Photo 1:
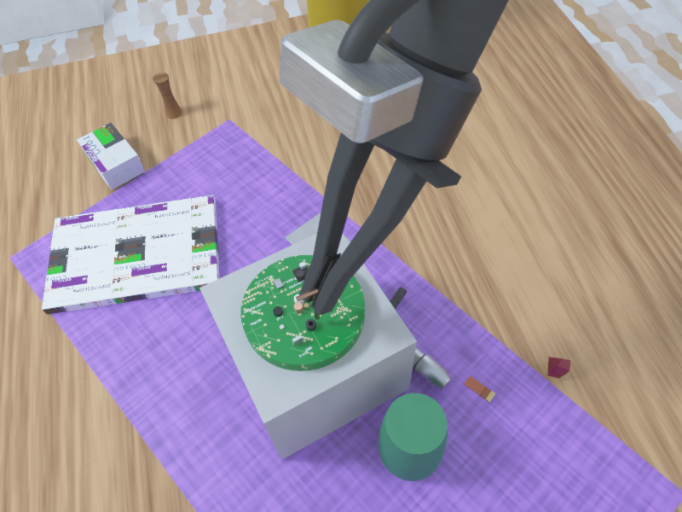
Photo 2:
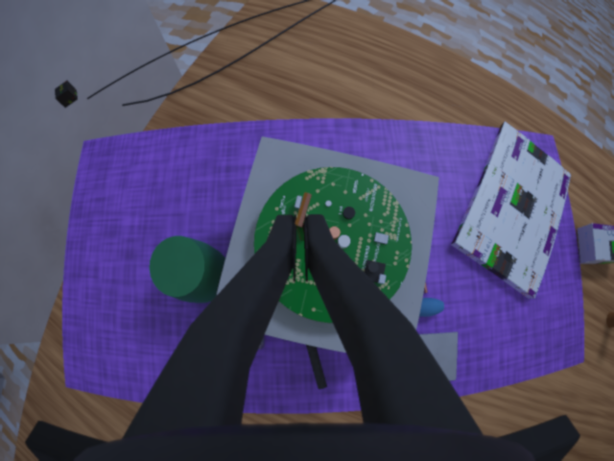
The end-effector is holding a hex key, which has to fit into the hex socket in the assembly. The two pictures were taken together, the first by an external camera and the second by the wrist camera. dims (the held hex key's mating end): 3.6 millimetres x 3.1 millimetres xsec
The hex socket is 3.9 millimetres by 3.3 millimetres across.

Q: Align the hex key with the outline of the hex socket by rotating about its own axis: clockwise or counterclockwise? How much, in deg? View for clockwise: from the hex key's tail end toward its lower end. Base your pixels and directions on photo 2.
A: Hard to tell from this view: somewhere between 12° clockwise and 24° counterclockwise. I'd look again from closer, or from another side.
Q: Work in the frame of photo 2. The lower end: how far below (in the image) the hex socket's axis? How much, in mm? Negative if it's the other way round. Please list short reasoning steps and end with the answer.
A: Lower end at [302, 238], hex socket at [304, 229]
Gap along the axis ≈ 2.3 mm
Pushed straight in, it lands at [302, 239]
Its miss has a component of 10.1 px down in the image
Scale that way ≈ 1.84 px/mm
Offset = 10.1 / 1.84 = 5.5 mm
Answer: 5.5
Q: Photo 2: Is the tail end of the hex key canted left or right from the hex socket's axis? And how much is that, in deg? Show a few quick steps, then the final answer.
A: Lower end at [302, 238]
30 mm back along its center line: [300, 225]
If it were straight, that would be at [302, 224]
The difference has a component of 2.0 px left
At about 2.31 px/mm, that's 2.0 / 2.31 = 0.9 mm
Its tail end leans asin(0.9 / 30) = 2° that way, so its lower end points right
Answer: 2° left
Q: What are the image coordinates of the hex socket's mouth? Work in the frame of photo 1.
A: [310, 323]
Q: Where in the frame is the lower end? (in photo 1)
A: [317, 317]
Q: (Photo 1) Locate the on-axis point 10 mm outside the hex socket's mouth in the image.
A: [309, 316]
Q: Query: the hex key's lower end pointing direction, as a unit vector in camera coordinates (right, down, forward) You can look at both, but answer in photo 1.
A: [0.01, 0.54, 0.84]
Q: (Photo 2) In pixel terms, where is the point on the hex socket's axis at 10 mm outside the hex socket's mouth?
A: [304, 224]
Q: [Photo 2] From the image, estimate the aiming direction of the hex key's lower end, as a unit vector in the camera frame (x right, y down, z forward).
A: [0.02, 0.20, 0.98]
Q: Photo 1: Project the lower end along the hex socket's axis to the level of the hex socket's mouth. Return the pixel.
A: [317, 319]
